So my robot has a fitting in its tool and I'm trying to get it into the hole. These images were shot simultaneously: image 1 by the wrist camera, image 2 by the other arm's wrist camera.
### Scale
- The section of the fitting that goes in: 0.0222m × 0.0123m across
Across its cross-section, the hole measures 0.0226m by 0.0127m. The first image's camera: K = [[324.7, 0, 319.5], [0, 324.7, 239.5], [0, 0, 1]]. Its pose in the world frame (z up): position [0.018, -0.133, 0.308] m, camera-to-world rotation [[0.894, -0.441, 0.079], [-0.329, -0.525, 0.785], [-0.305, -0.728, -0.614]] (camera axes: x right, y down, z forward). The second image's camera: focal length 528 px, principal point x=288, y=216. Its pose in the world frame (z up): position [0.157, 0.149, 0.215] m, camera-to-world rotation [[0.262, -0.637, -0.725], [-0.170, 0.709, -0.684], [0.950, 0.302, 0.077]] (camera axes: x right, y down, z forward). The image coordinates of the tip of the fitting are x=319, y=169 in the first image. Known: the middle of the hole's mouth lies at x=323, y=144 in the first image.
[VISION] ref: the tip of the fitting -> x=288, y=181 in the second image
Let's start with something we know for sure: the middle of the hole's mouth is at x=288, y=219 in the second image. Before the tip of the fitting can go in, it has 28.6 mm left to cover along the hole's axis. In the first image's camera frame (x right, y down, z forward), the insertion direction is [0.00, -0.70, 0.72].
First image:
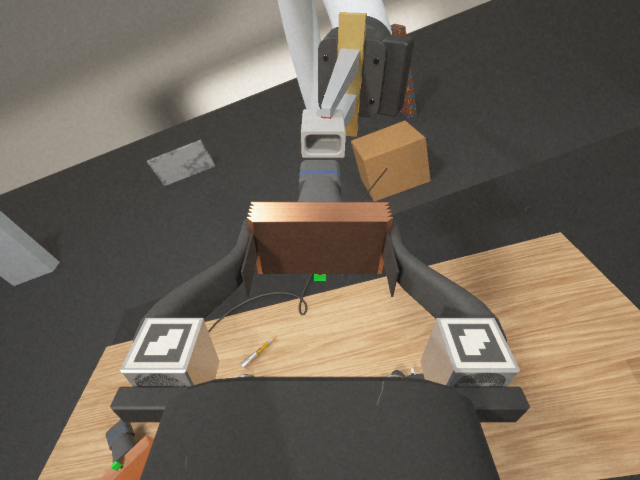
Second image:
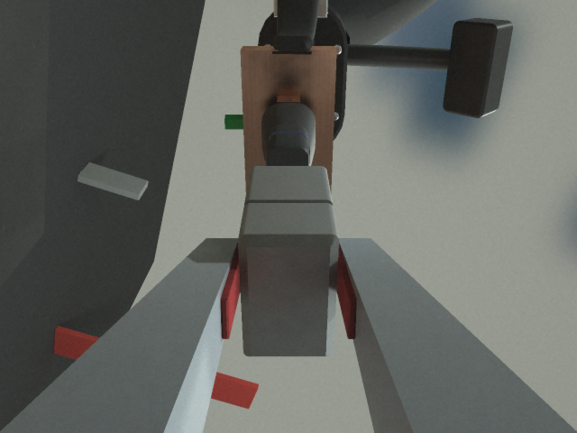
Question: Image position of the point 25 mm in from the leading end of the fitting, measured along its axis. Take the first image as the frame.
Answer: x=319, y=195
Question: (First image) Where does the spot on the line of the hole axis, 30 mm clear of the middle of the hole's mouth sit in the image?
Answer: x=323, y=170
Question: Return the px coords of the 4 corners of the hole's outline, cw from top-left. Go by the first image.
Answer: x=305, y=135, x=341, y=135, x=340, y=153, x=305, y=153
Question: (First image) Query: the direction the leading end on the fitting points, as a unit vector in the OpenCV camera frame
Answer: [0.00, -0.70, 0.72]
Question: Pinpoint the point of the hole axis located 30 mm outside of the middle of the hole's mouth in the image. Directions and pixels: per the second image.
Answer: x=288, y=173
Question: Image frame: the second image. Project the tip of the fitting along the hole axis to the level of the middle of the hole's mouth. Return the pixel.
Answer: x=288, y=226
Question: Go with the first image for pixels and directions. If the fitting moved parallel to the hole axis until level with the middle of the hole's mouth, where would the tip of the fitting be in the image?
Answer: x=319, y=144
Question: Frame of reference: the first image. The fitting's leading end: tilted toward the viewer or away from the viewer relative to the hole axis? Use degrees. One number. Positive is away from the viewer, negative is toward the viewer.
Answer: 0
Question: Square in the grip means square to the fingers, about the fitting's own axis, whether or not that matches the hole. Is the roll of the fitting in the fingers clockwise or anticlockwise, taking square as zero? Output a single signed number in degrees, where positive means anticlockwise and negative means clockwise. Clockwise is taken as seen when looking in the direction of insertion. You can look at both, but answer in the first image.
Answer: 0
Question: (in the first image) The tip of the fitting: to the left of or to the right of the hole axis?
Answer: left
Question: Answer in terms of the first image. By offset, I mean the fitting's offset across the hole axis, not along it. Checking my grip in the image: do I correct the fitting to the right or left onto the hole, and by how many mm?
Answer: Right, 2.1 mm
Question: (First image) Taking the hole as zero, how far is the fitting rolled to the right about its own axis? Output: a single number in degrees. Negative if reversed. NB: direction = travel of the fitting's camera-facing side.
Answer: 0
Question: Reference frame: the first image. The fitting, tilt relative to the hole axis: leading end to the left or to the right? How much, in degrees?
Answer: 0°
